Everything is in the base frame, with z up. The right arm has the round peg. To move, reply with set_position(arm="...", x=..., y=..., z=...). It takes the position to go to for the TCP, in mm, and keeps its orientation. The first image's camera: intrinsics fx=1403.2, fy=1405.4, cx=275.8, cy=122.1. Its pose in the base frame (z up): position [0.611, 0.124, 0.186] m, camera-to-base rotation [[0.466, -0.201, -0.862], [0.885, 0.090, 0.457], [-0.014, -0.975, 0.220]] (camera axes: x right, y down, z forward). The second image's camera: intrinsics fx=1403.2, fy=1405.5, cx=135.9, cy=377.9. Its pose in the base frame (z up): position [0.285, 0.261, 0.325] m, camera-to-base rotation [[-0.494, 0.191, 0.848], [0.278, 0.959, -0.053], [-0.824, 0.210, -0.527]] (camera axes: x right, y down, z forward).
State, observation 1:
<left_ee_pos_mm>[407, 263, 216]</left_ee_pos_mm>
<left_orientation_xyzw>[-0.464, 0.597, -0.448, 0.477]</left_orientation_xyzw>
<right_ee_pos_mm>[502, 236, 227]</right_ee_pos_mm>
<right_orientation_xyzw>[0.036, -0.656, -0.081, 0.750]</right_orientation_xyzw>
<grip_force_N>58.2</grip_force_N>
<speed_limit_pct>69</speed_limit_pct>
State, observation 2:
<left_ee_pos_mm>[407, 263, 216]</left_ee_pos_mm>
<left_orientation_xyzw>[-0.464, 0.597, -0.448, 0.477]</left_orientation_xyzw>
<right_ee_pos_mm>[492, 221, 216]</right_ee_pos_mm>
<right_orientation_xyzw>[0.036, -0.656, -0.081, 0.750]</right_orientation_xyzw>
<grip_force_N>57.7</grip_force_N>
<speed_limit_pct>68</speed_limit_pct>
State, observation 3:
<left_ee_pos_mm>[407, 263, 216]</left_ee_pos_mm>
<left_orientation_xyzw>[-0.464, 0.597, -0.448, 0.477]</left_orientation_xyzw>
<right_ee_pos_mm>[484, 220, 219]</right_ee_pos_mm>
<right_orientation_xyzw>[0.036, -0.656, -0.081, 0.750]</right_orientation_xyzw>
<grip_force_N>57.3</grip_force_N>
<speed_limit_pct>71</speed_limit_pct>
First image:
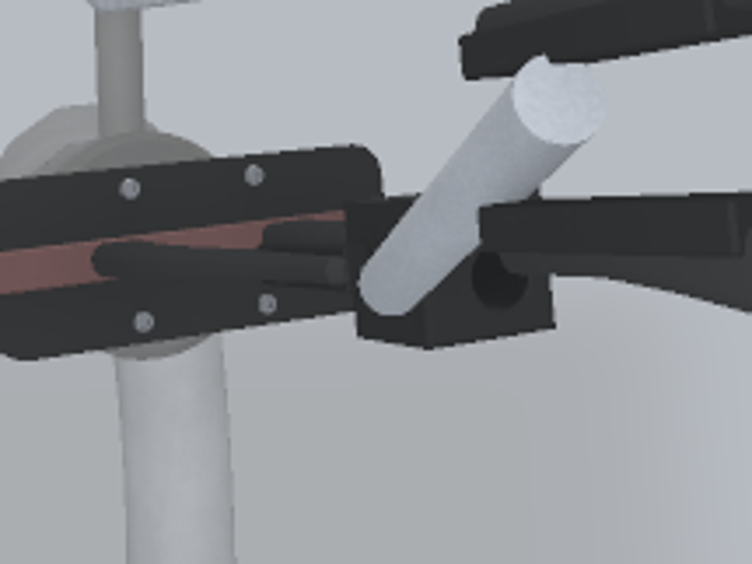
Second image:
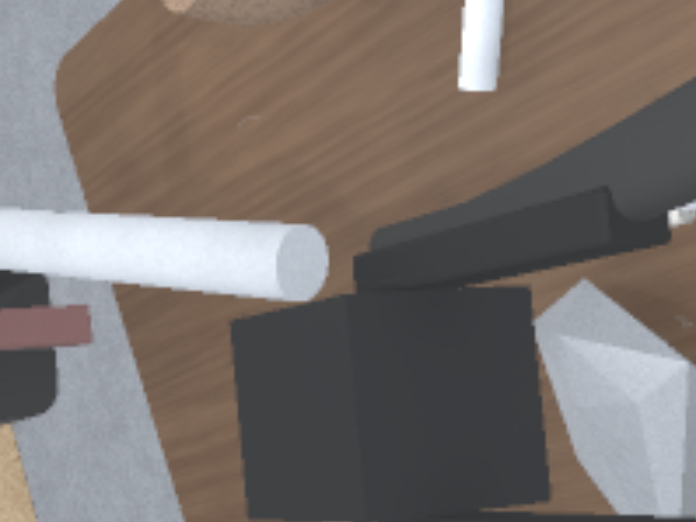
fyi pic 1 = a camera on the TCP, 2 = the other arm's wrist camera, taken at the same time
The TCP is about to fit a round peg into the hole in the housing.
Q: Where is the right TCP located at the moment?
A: [484, 220, 219]
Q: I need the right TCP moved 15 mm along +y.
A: set_position(arm="right", x=484, y=235, z=219)
